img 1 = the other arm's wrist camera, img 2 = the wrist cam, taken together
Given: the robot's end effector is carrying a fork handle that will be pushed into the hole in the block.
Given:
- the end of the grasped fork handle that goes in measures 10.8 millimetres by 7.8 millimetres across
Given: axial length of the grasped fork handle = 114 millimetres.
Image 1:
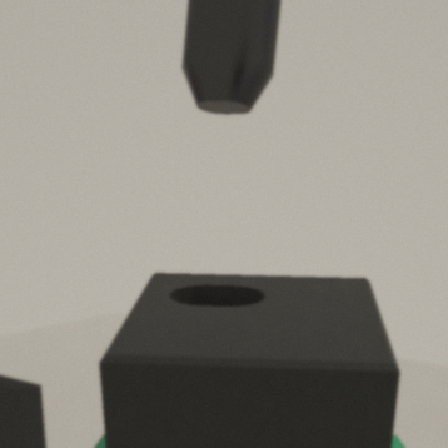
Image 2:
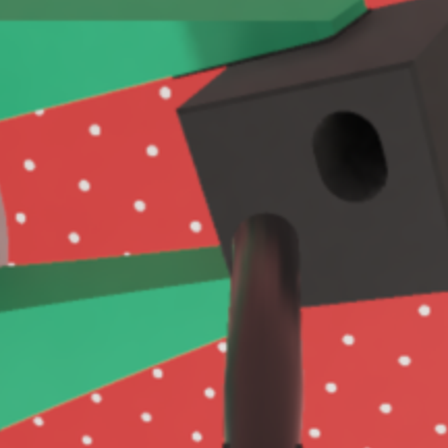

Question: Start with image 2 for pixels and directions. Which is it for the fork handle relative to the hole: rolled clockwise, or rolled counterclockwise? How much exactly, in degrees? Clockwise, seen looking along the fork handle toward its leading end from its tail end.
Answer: Clockwise, 19 deg

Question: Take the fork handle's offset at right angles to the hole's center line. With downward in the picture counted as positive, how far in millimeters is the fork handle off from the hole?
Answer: +2 mm

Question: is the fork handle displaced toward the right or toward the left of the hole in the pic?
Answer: toward the left

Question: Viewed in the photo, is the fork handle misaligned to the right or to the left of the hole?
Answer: Left

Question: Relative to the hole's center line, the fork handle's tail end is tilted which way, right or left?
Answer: Right

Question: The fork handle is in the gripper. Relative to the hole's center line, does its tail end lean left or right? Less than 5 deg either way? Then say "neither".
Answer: Right
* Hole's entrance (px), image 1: [217, 295]
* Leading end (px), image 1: [223, 108]
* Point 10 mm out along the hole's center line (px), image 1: [217, 218]
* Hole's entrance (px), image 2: [349, 157]
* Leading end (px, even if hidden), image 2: [265, 241]
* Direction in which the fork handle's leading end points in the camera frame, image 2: [0.04, -0.56, 0.83]
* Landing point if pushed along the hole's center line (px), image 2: [328, 169]
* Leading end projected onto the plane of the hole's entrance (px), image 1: [223, 303]

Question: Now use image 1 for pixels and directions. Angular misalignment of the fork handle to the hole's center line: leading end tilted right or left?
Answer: Left

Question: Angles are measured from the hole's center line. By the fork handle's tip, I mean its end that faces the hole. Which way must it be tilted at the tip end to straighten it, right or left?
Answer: right
